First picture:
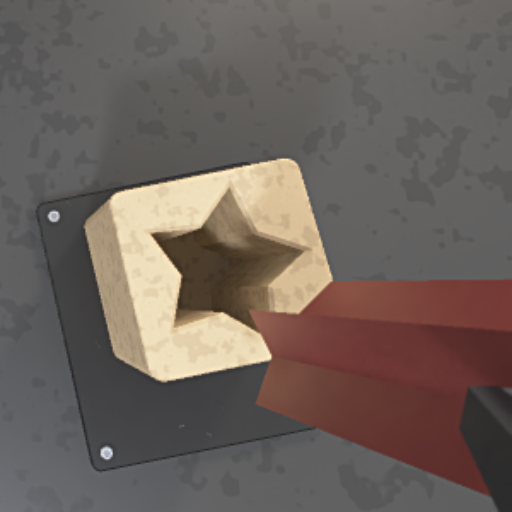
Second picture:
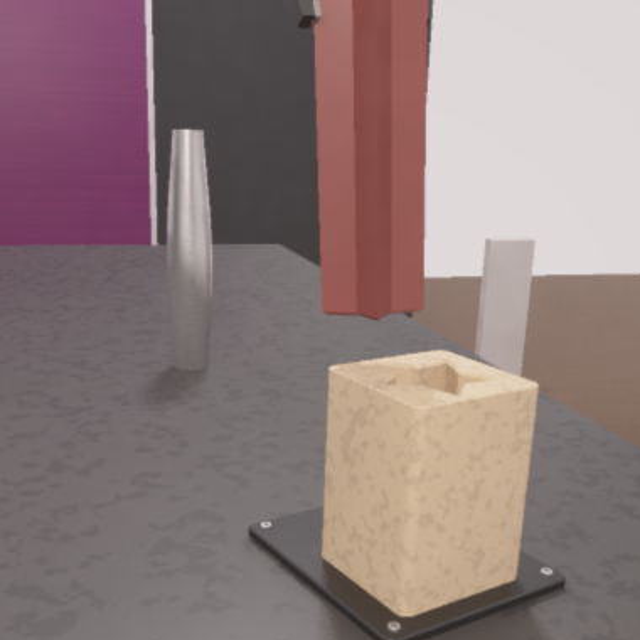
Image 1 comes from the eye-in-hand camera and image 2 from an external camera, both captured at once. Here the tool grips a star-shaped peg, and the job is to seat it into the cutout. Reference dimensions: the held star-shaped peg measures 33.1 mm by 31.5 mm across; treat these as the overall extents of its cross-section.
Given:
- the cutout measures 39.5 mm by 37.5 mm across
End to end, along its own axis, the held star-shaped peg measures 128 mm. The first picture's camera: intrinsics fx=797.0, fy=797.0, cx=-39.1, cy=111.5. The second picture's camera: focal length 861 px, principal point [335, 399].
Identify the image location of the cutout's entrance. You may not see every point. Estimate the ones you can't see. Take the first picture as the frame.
[226, 266]
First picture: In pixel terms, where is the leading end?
[311, 355]
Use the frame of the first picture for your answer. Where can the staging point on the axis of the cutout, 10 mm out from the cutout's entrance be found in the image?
[237, 265]
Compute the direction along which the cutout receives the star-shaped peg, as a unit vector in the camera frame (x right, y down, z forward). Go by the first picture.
[0.05, 0.22, 0.97]
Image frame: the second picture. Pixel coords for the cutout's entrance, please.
[432, 375]
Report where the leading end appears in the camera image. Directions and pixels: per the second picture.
[371, 310]
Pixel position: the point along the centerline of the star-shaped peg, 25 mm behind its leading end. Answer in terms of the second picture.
[370, 233]
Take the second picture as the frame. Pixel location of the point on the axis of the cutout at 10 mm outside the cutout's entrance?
[434, 345]
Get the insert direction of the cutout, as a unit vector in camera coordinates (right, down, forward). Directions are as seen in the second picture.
[-0.04, 0.95, 0.31]
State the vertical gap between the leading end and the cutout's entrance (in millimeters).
17.4
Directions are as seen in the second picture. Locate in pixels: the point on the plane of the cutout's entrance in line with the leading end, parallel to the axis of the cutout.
[368, 361]
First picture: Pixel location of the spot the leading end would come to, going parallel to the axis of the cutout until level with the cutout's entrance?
[285, 350]
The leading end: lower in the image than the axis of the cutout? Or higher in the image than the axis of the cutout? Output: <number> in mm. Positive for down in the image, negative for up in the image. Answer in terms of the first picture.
19.8
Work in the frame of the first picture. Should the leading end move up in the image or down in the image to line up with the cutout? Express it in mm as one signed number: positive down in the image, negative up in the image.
-19.8
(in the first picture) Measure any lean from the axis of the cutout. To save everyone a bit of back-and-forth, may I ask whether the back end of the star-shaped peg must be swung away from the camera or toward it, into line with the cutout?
Toward
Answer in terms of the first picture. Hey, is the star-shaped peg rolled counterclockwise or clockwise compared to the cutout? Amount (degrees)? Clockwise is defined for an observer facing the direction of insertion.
11.2° clockwise
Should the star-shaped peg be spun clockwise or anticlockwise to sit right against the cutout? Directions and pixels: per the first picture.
anticlockwise
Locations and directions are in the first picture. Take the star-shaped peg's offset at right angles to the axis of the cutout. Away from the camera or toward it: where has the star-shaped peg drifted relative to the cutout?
Away from it
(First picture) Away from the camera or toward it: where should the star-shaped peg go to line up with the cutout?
Toward it
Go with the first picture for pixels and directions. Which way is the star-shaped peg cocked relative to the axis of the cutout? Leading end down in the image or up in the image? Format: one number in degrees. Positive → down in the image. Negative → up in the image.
-0.5
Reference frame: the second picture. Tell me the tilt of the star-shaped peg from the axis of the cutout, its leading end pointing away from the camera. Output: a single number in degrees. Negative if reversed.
1.0
